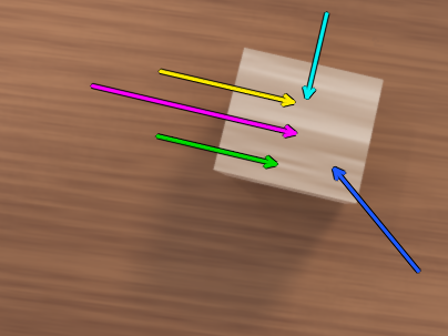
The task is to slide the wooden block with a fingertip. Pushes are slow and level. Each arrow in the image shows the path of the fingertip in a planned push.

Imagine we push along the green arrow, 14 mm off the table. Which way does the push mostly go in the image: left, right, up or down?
right

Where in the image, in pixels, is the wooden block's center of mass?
(298, 131)

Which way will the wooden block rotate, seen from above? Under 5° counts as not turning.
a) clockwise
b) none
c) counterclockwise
c
